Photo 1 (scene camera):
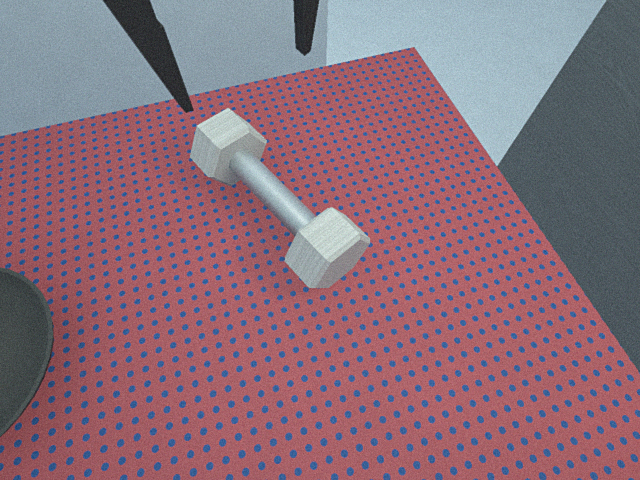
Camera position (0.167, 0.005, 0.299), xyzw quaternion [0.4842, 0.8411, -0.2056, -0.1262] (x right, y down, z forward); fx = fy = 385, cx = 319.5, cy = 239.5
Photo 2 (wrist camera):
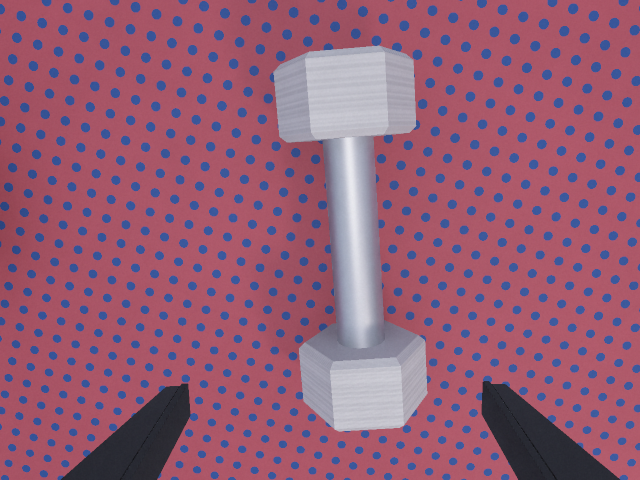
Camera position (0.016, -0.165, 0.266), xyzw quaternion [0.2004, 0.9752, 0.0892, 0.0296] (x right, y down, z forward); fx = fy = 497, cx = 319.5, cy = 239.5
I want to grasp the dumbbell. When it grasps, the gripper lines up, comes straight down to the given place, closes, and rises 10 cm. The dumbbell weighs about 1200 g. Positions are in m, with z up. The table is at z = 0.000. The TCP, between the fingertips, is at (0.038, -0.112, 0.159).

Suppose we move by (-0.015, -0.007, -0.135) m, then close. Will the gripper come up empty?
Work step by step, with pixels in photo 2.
Open fingertips: (286, 240) and (424, 239)
Their height above the table: 0.024 m
Way in: clear.
The fingers overlap it by 0.016 m from their tips.
Width at the pads: 0.024 m
Once gripped, the pads press on it head-on.
Weight: about 1200 g
Center of mass: (354, 242), 0.000 m horizontally from the middle of where it's gripped
The pads can hold that.
Answer: No

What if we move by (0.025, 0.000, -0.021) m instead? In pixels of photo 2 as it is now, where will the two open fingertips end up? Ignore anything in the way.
(130, 394) and (373, 392)

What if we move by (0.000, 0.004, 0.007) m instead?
(189, 431) and (498, 430)
